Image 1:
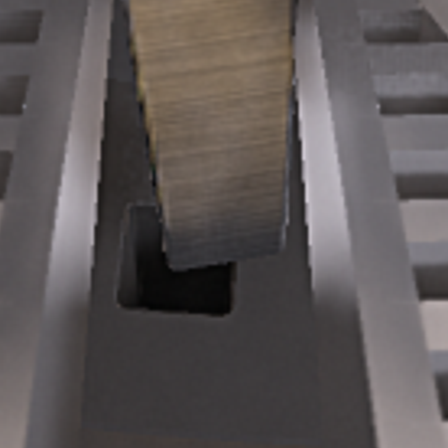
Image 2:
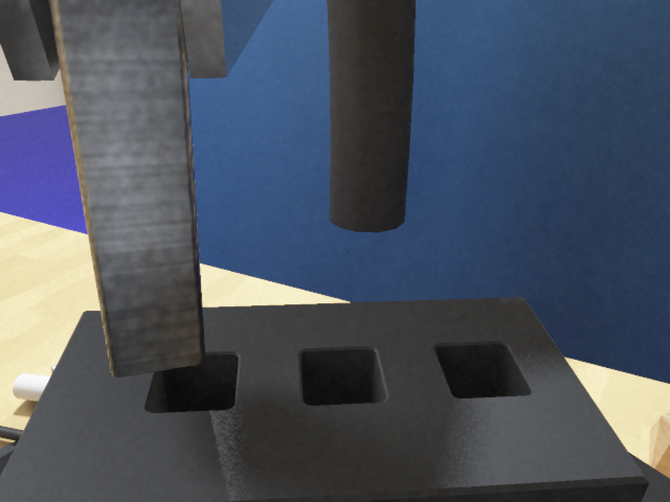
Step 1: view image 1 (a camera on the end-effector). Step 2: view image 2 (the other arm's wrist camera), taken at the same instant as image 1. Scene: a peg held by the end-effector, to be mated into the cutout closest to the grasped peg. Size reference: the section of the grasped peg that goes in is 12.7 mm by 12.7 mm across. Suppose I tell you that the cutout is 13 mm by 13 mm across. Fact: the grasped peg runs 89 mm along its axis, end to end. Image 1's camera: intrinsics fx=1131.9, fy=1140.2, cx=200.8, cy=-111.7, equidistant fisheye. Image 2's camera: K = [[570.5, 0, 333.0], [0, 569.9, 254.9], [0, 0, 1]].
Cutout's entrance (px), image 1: x=177, y=258
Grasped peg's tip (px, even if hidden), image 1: x=218, y=211
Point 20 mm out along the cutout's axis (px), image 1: x=174, y=183
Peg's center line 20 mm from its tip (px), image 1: x=212, y=123
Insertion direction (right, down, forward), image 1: [0.00, 0.65, 0.76]
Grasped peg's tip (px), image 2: x=157, y=345
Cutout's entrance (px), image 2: x=195, y=380
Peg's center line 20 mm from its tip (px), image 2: x=143, y=223
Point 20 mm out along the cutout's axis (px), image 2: x=181, y=272
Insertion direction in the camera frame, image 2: [-0.02, 0.87, 0.49]
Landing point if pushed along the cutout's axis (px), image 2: x=164, y=391
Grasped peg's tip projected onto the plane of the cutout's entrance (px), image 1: x=217, y=242
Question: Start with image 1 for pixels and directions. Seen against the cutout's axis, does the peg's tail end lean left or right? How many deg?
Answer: 2° left
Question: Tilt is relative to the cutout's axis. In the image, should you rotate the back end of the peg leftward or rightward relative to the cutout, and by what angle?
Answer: Rightward, 2°
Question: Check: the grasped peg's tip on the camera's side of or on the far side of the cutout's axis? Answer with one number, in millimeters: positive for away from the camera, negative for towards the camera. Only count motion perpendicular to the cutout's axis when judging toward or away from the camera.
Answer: +2
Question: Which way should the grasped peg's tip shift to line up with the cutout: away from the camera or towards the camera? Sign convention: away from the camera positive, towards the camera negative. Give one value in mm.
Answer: -2
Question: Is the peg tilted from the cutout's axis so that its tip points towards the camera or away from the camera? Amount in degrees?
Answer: 0°
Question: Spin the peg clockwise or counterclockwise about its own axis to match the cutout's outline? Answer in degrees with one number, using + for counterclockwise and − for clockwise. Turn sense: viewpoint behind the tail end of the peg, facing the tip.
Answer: -13
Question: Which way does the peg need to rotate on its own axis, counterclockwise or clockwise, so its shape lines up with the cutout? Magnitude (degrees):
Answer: 13° clockwise
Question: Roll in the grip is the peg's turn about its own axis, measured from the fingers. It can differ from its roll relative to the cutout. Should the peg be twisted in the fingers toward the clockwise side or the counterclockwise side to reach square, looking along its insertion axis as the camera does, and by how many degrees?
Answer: the clockwise side, 9 degrees
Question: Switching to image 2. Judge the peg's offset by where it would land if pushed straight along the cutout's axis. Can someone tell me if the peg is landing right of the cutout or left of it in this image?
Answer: It's landing left of it.
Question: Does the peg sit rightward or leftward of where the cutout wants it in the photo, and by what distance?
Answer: Leftward, 5 mm
